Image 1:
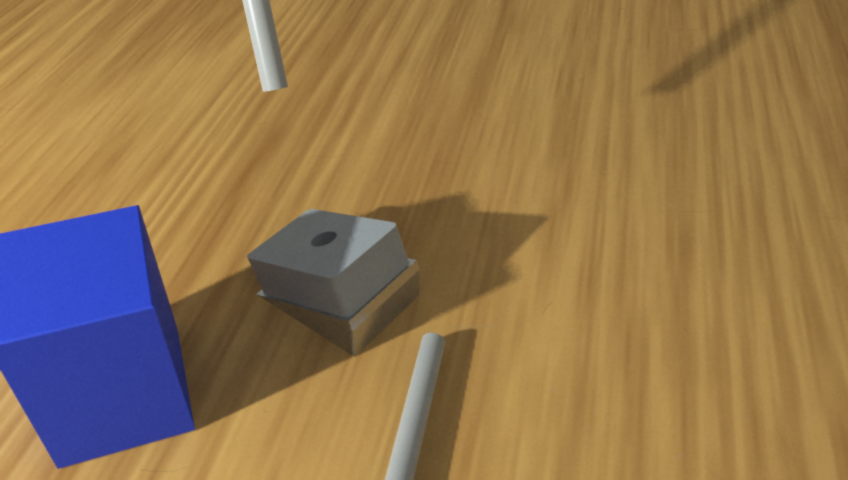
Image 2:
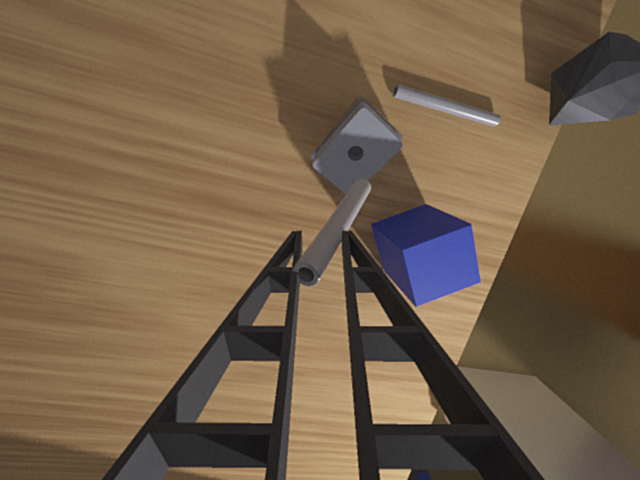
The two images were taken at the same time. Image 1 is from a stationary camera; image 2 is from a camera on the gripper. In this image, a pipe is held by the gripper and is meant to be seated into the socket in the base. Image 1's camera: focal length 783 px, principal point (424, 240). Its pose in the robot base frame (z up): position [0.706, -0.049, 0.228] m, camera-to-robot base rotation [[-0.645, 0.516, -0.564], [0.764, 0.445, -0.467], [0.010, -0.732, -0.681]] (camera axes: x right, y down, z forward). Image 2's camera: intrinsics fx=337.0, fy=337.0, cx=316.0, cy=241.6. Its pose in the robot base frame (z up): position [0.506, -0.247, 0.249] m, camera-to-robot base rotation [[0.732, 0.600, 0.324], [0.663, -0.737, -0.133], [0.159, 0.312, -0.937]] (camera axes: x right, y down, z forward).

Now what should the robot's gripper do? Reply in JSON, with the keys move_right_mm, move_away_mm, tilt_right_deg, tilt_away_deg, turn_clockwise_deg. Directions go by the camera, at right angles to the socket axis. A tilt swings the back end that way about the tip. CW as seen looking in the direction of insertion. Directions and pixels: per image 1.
{"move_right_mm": -3.6, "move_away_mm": 2.5, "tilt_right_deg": -9, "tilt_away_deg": -13, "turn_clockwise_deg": 0}
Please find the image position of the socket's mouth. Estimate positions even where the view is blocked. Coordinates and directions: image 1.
(323, 238)
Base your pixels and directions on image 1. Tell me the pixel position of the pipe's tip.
(275, 89)
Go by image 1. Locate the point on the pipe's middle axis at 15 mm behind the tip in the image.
(265, 44)
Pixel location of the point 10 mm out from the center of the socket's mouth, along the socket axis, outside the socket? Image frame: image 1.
(314, 216)
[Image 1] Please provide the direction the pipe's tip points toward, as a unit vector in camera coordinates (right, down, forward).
[0.17, 0.95, 0.26]
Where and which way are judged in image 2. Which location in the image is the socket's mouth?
(355, 153)
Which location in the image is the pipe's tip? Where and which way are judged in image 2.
(362, 186)
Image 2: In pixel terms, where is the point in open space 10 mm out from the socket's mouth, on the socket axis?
(356, 158)
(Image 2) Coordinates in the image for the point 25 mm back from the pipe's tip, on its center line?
(350, 204)
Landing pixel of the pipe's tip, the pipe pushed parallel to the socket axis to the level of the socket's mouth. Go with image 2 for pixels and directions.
(358, 147)
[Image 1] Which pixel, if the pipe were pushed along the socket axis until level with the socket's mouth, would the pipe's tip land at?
(333, 238)
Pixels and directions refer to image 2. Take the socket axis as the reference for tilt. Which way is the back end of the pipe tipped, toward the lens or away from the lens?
Toward the lens
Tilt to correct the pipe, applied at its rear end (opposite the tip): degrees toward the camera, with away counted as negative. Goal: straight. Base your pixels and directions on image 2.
-8°
